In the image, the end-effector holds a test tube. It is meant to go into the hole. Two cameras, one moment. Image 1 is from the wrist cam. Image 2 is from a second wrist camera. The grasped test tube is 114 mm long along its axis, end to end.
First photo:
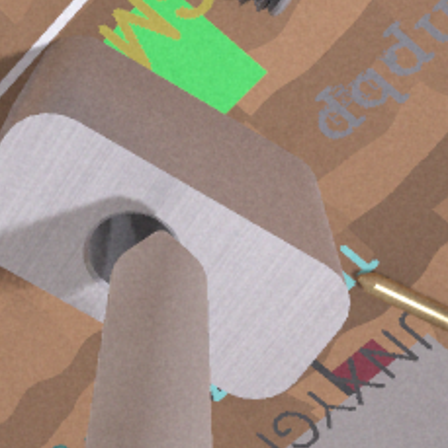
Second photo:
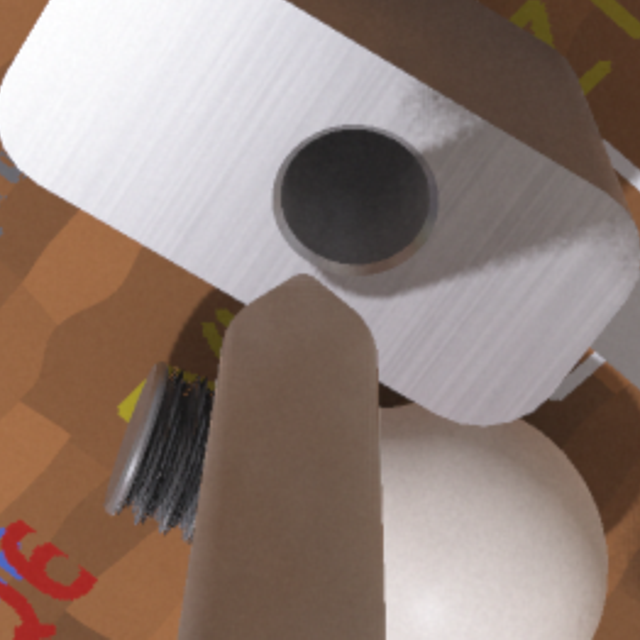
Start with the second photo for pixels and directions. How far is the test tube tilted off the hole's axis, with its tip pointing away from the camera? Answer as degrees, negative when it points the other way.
0

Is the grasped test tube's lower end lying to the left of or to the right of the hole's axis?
Left

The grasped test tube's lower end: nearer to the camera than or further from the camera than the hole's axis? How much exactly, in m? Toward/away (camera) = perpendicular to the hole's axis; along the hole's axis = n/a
Further, 0.0085 m

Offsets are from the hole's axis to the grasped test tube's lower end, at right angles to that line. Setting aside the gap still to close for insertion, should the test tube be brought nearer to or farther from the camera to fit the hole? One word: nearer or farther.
nearer
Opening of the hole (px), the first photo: (132, 255)
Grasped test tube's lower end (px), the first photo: (161, 240)
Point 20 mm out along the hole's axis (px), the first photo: (126, 307)
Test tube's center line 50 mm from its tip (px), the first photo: (151, 403)
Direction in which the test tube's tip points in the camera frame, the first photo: [0.09, -0.33, 0.94]
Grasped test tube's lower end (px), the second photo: (303, 289)
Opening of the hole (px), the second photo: (354, 201)
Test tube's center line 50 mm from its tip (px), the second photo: (287, 548)
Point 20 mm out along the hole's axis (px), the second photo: (355, 276)
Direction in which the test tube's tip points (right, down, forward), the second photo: [0.09, -0.30, 0.95]
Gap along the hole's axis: 0.0082 m
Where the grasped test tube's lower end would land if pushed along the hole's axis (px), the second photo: (305, 258)
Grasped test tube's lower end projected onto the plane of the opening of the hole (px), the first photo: (162, 221)

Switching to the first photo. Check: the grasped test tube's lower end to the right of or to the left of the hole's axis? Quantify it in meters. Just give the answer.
Right, 0.0057 m
